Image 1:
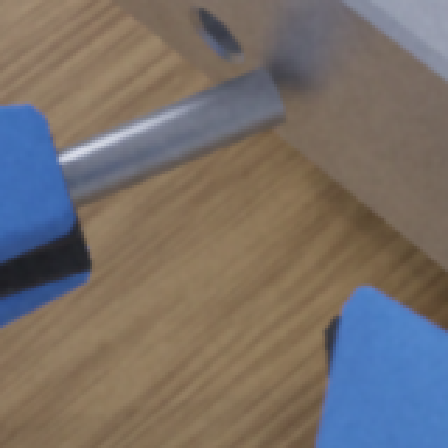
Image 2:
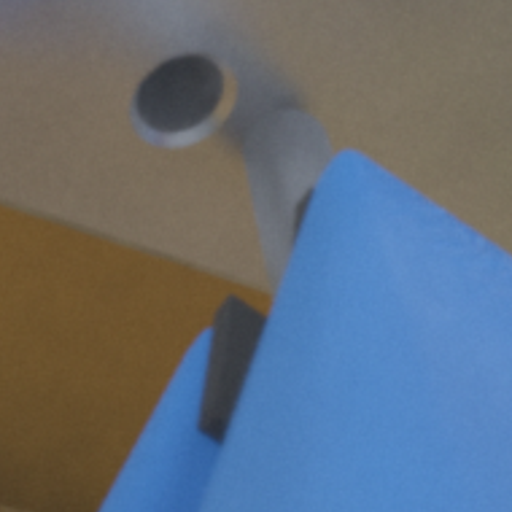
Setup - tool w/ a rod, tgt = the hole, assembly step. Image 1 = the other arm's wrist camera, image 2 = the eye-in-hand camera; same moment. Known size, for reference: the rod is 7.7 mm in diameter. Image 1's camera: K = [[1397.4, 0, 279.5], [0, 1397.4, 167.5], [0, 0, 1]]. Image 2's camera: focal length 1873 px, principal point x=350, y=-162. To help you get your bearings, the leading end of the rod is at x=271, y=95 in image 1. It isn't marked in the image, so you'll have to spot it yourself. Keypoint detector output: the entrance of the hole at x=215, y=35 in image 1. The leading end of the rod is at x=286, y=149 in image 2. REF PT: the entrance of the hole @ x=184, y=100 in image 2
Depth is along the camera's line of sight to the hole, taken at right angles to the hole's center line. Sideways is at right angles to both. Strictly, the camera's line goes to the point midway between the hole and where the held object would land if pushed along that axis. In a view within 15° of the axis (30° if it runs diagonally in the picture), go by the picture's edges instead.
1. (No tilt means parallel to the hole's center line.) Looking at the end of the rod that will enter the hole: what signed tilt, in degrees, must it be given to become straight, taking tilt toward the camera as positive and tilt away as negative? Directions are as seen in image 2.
20.6°
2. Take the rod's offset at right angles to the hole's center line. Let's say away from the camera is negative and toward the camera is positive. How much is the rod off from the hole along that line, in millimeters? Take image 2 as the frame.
-9.8 mm
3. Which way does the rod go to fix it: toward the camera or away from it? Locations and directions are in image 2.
Toward the camera, 9.8 mm.
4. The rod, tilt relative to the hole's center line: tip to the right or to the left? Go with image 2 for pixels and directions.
right
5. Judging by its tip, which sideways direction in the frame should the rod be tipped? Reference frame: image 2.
Left
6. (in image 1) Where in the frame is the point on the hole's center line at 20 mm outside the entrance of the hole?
x=105, y=140
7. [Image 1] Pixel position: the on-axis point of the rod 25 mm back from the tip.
x=87, y=171
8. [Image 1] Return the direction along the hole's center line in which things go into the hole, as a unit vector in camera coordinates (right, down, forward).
[0.67, -0.67, 0.31]
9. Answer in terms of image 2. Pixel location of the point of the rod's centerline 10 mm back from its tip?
x=298, y=197
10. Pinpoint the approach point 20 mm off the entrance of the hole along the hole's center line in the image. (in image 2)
x=271, y=245
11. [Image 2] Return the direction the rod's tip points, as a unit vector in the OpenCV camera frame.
[-0.14, -0.23, 0.96]
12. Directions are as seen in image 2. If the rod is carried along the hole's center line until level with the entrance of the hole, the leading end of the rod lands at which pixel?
x=279, y=139
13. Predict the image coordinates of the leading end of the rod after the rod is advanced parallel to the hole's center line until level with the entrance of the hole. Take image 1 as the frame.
x=280, y=87
